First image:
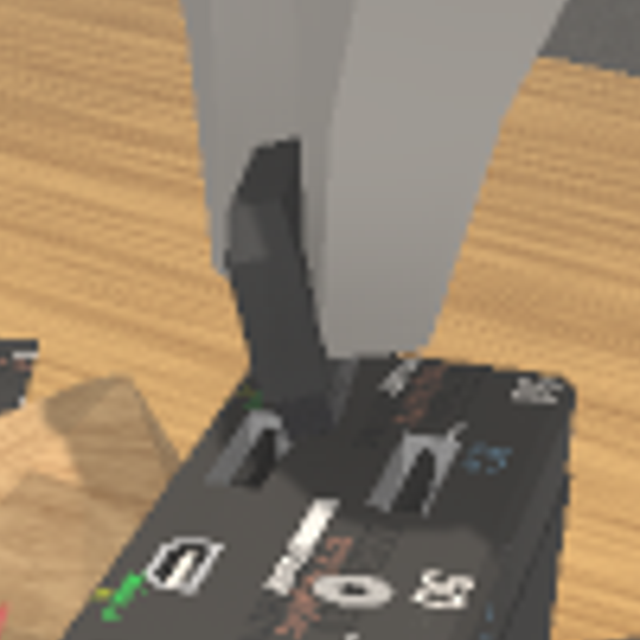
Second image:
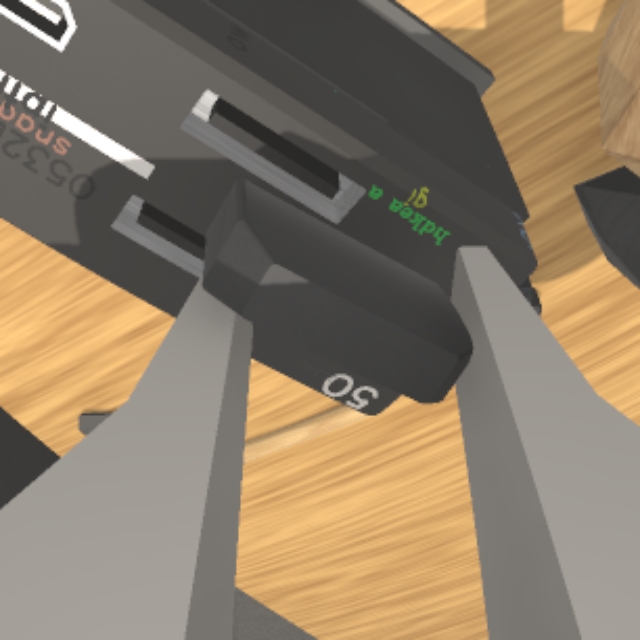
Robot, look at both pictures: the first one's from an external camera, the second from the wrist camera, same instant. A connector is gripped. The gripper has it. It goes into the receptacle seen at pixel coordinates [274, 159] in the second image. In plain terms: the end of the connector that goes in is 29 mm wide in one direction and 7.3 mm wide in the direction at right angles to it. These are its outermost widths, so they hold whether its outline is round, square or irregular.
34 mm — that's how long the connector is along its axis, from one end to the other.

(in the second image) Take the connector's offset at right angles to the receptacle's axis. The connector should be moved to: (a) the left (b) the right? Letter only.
a
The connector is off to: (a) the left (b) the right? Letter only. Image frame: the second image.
b
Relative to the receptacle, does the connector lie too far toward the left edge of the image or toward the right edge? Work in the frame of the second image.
It lies too far toward the right edge.
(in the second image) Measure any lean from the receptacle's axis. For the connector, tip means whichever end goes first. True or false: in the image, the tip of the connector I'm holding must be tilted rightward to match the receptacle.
True
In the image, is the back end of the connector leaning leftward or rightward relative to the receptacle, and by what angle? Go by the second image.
Rightward, 5°
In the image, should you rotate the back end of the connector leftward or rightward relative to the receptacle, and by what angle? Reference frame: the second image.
Leftward, 5°
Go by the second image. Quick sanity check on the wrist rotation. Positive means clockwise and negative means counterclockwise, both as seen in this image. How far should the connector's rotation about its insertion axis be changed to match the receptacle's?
4°
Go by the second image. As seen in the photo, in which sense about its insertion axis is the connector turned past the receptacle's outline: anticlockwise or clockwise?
anticlockwise
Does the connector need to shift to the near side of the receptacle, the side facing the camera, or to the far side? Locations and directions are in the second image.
near
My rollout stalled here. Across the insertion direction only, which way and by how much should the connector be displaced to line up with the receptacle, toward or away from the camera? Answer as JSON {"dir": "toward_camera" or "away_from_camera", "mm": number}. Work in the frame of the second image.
{"dir": "toward_camera", "mm": 13}
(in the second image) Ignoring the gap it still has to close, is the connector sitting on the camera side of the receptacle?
No
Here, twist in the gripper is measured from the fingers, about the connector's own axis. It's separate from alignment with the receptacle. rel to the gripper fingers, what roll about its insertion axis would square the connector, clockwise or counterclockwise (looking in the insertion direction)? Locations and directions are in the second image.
counterclockwise
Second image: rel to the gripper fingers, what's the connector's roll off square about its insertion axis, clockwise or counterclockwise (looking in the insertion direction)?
clockwise
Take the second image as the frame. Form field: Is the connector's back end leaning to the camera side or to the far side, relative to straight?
The back end leans 17° to the camera side.
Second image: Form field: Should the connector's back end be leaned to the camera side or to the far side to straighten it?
The back end should be leaned 17° to the far side.
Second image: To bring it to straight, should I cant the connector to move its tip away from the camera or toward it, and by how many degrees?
Tip toward the camera, 17°
